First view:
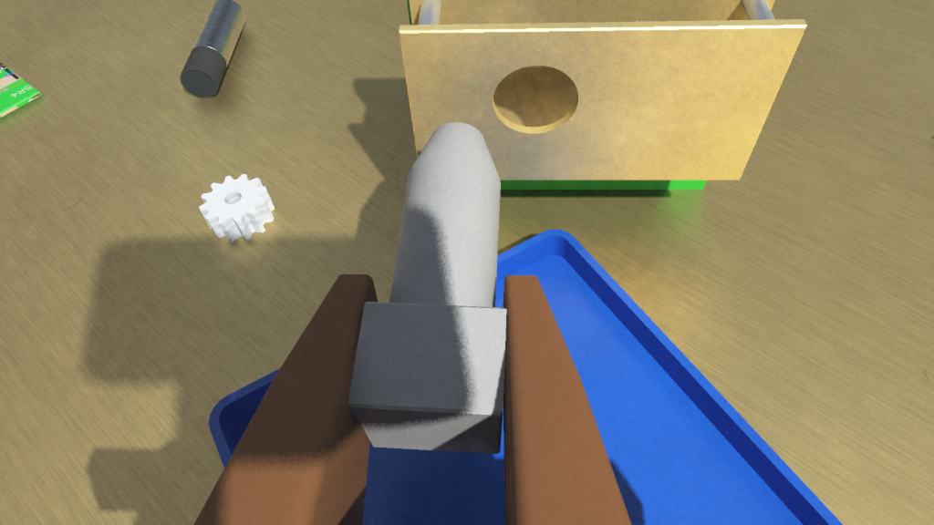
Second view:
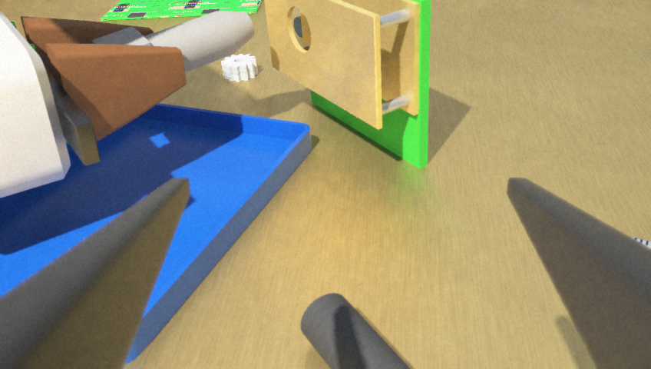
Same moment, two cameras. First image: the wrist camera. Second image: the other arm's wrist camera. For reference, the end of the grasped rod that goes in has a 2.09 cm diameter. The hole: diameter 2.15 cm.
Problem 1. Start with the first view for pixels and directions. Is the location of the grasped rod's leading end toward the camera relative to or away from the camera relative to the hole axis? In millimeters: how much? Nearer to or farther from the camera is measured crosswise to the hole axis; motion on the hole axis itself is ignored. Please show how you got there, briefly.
The first view: leading end at [458, 140], hole at [535, 101]
The second view: leading end at [248, 24], hole at [298, 29]
Let g be the gap along the axis, d the offset away from the first view's camera, and s the offset to the right in the first view
s ≈ -18.7 mm
In the first view it looks 7.8 mm out along the axis: 0.63 g + 0.77 d + 0.07 s = 7.8
In the second view it looks -8.9 mm across the axis (down is positive): 0.92 d + 0.38 s = -8.9
Solving: g = 16.8 mm, d = -2.0 mm
Final answer: 2.0 mm toward
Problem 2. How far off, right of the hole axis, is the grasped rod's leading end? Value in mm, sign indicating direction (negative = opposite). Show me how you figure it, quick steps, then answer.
Leading end at [458, 140], hole at [535, 101]
Gap along the axis ≈ 16.7 mm
Pushed straight in, it lands at [461, 95]
Its miss has a component of 74.3 px left
Scale that way ≈ 3.98 px/mm
Offset = 74.3 / 3.98 = 18.7 mm
Final answer: -18.7
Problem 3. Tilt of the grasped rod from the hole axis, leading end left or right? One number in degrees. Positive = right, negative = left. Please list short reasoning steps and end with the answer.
Leading end at [458, 140]
50 mm back along its center line: [439, 335]
If it were straight, that would be at [445, 324]
The difference has a component of 7.4 px left
At about 5.24 px/mm, that's 7.4 / 5.24 = 1.4 mm
Its tail end leans asin(1.4 / 50) = 2° that way, so its leading end points right
Final answer: 2
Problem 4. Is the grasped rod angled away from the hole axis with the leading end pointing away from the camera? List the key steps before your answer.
If it were straight, the grasped rod would be seen about 43° from end-on
It's seen about 48° from end-on
Its tail end leans 48 - 43 = 5° away from the camera, so its leading end points toward the camera
Final answer: No
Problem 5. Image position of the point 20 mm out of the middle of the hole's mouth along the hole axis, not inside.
[537, 157]
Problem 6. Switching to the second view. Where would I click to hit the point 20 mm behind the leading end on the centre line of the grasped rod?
[210, 38]
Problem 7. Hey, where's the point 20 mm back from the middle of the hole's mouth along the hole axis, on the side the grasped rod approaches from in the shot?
[261, 40]
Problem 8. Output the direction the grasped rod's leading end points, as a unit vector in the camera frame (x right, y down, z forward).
[0.84, -0.41, 0.36]
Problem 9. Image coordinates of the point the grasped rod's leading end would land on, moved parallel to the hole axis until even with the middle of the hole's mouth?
[278, 16]
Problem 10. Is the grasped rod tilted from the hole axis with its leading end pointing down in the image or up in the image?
Up
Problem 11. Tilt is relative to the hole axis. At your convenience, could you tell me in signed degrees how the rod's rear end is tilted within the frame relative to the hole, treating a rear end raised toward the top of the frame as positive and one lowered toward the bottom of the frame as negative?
-4°
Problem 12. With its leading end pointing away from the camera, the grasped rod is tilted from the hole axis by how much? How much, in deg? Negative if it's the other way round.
-3
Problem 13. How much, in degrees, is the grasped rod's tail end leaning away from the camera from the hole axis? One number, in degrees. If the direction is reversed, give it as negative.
3
